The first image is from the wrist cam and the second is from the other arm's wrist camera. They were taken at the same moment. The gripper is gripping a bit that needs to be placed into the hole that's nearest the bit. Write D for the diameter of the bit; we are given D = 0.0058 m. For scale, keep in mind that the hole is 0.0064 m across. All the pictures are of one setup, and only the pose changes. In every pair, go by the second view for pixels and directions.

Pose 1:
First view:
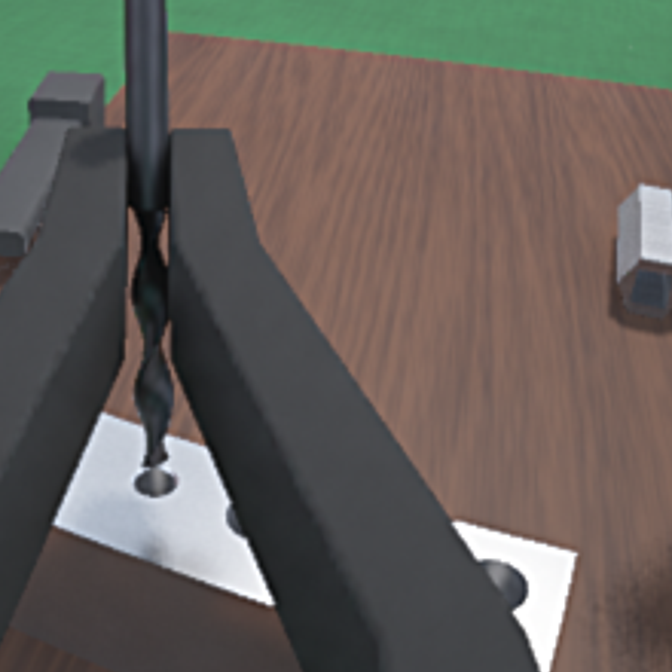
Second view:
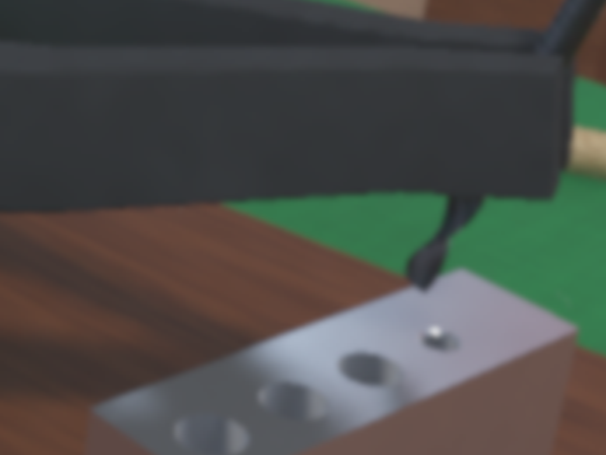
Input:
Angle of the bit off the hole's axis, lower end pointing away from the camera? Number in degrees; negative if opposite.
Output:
1
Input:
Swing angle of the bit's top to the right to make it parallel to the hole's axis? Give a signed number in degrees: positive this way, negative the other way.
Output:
-19
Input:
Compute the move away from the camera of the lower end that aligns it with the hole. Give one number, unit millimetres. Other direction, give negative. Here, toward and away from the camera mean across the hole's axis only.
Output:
-1
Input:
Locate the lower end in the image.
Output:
[414, 282]
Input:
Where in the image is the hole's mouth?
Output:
[439, 340]
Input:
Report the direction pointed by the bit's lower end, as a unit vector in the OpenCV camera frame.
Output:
[-0.42, 0.81, 0.42]

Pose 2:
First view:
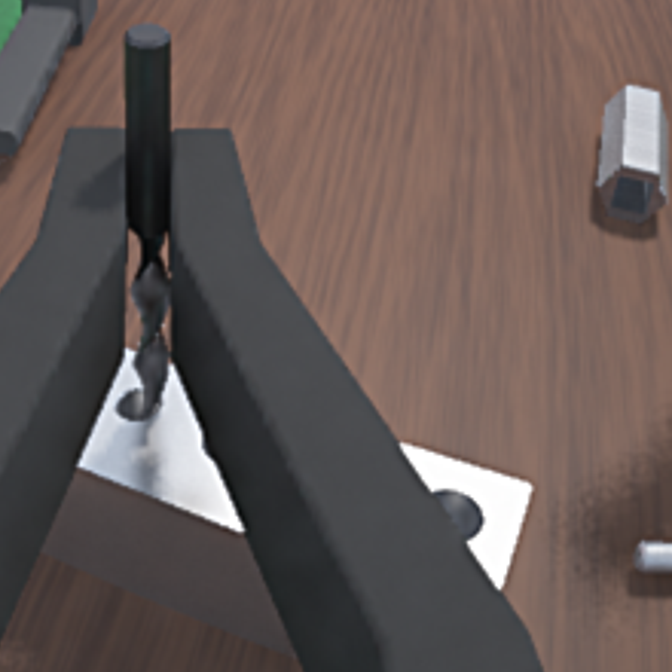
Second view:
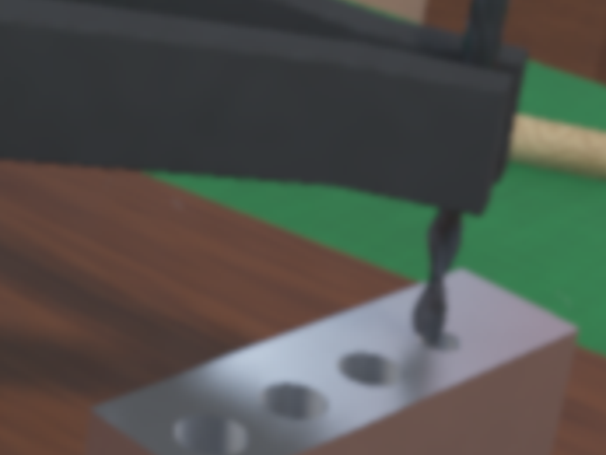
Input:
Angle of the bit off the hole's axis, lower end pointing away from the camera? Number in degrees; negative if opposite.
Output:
0
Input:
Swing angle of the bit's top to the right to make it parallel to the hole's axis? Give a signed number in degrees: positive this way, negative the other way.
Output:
0
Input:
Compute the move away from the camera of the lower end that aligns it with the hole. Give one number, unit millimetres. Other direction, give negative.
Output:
2
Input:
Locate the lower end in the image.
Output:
[425, 335]
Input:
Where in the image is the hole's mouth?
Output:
[439, 340]
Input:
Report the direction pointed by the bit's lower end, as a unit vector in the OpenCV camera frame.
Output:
[-0.12, 0.92, 0.37]

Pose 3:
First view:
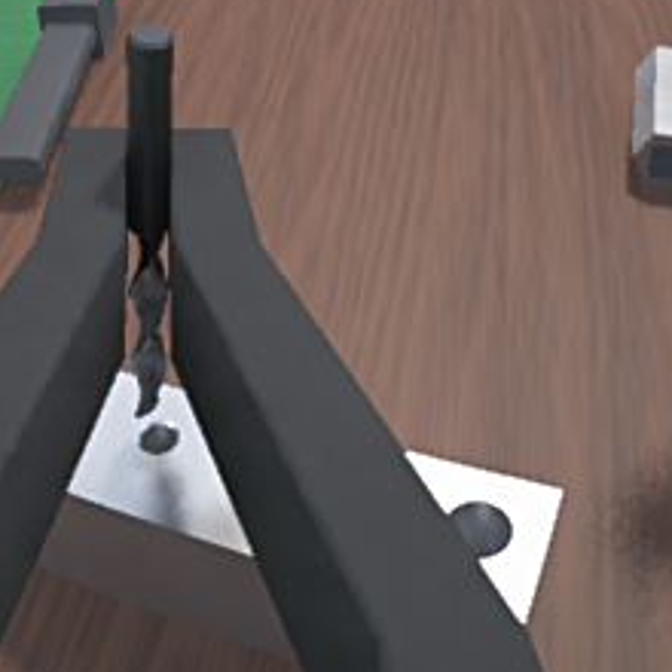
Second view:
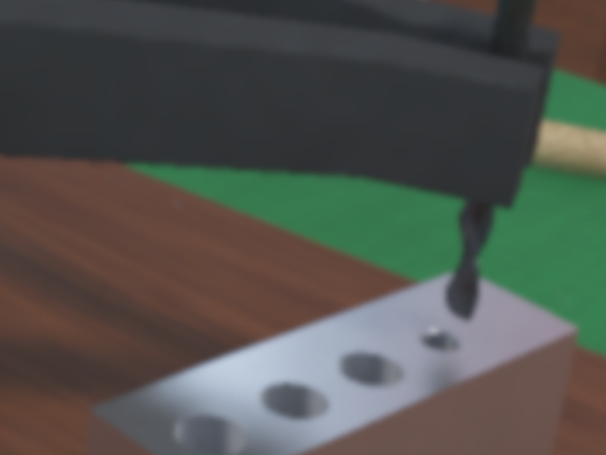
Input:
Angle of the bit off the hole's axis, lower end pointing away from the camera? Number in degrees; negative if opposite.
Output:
7
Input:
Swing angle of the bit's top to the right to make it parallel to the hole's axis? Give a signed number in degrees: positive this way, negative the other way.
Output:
0
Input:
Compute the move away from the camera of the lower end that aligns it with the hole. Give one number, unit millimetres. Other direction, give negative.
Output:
-1
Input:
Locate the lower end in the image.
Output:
[458, 311]
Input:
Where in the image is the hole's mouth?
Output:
[439, 340]
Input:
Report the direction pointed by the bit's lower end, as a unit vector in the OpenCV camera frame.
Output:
[-0.08, 0.87, 0.48]
